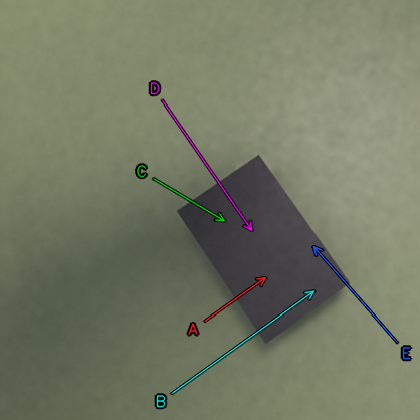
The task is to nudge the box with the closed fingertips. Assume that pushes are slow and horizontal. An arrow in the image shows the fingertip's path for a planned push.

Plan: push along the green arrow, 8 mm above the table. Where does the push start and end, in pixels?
From (153, 178) to (224, 220)

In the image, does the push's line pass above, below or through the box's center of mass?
Through it

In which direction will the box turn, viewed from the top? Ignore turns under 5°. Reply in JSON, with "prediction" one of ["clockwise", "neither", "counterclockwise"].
{"prediction": "neither"}
